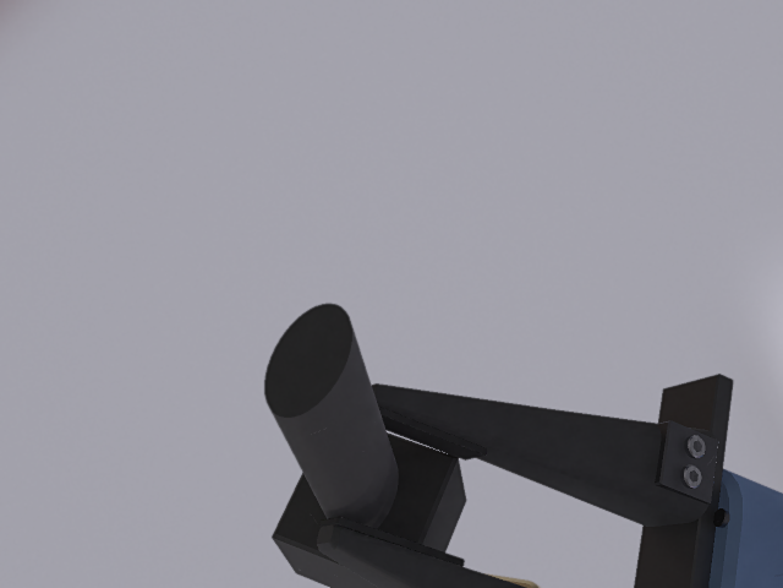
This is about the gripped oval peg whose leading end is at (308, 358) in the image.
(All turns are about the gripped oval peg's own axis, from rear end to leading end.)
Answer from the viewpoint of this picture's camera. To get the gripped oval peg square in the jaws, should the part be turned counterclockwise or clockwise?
counterclockwise
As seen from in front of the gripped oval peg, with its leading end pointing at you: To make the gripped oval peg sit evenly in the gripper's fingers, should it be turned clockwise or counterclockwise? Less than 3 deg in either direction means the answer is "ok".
counterclockwise
